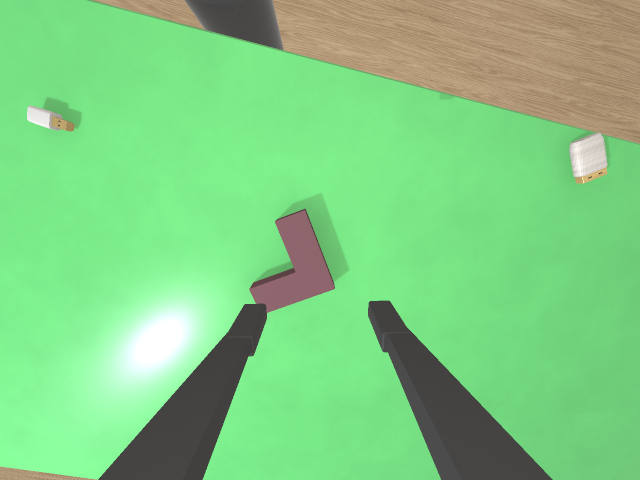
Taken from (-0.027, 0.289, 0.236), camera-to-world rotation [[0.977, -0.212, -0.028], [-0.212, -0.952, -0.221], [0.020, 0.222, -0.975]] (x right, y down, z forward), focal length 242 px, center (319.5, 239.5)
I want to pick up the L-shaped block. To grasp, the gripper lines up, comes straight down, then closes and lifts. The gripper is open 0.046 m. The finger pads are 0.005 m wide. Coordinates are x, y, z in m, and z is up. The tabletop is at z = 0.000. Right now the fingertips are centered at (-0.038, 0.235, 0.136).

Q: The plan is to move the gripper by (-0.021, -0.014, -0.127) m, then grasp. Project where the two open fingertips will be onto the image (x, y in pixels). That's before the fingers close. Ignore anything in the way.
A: (275, 262) and (322, 261)

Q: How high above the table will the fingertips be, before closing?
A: 0.009 m

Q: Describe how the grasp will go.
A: A finger hits the L-shaped block on the way in.

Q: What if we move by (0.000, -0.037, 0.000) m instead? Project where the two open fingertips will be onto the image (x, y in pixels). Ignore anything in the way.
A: (286, 378) and (380, 375)

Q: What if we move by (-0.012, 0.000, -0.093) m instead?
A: (275, 257) and (330, 256)

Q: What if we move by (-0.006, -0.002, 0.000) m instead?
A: (256, 318) and (356, 315)

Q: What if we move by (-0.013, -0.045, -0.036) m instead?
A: (276, 348) and (348, 346)

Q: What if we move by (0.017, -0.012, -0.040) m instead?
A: (310, 291) and (384, 289)

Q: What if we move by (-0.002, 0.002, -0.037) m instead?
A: (274, 277) and (351, 275)

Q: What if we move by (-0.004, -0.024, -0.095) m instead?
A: (291, 281) and (344, 279)

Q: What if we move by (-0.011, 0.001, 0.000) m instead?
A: (242, 314) and (343, 312)
